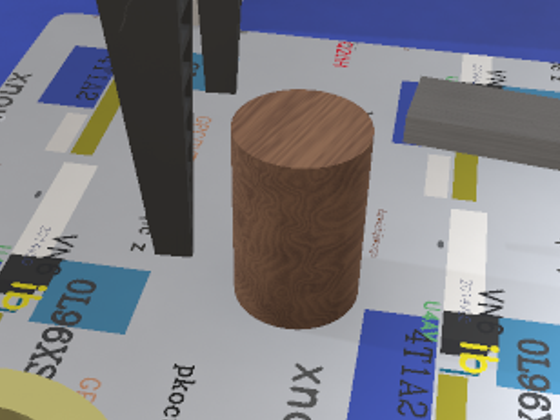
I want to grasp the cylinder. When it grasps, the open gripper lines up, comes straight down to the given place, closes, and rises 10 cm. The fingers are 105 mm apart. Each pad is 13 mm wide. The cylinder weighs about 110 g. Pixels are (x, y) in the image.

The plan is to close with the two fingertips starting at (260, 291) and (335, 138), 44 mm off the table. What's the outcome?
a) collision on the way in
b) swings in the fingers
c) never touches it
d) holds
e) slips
d
